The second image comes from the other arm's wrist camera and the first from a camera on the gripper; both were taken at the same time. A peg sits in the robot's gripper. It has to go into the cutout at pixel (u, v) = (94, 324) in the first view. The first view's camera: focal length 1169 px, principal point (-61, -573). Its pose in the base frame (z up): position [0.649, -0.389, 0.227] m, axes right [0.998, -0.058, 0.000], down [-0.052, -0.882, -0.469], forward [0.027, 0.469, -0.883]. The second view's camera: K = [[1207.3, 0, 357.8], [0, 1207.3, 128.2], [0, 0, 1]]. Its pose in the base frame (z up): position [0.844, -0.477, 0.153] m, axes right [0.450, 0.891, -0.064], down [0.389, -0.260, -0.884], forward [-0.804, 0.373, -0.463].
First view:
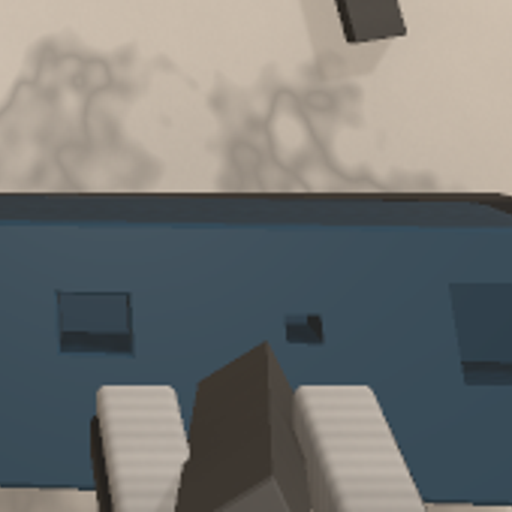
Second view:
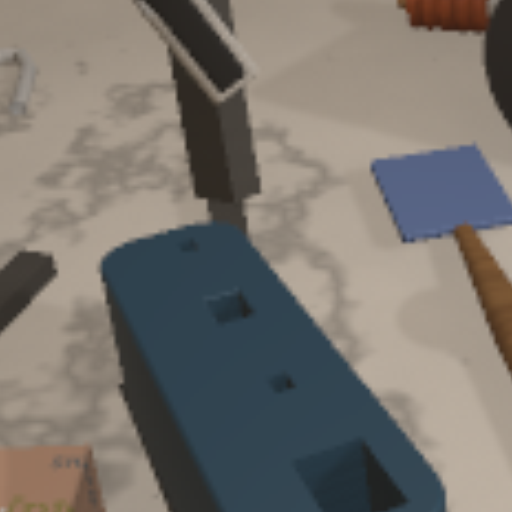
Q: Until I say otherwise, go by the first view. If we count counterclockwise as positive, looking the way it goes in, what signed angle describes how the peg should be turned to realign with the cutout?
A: -27°

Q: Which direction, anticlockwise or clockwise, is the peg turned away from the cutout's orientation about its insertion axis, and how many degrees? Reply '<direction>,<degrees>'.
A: anticlockwise,27

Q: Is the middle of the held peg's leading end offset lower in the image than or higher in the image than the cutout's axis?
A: lower

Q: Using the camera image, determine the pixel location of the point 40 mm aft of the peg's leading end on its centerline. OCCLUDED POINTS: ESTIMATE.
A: (244, 496)

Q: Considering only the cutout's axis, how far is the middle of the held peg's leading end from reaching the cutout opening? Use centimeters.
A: 2.94 cm

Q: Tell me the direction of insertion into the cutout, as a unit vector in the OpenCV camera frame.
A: [0.11, 0.47, 0.88]

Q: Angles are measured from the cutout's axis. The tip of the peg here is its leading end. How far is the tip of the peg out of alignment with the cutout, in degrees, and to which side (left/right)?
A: 7 degrees, right

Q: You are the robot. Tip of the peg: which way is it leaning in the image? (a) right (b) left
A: a

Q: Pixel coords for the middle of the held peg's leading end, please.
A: (247, 390)

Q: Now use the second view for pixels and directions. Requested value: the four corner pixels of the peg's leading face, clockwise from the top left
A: (195, 198), (222, 186), (261, 192), (234, 204)

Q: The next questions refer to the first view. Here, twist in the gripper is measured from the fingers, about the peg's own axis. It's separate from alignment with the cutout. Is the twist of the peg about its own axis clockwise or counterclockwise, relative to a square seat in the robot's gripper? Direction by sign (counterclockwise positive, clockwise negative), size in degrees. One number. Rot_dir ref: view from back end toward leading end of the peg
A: 27

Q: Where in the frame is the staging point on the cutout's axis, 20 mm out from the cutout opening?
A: (94, 357)

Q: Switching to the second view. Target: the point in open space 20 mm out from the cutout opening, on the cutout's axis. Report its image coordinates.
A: (212, 207)

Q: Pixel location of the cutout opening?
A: (229, 306)

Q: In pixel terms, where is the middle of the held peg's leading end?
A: (228, 195)

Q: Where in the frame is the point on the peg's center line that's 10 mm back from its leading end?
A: (217, 135)

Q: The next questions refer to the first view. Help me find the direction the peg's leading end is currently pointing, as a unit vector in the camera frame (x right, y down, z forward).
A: [0.23, 0.47, 0.85]

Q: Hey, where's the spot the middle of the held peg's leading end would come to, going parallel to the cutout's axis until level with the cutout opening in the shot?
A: (221, 335)

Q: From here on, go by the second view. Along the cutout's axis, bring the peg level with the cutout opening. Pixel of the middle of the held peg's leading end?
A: (253, 352)

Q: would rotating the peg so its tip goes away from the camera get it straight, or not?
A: yes

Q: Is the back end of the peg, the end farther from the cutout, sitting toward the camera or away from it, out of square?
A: Away from it
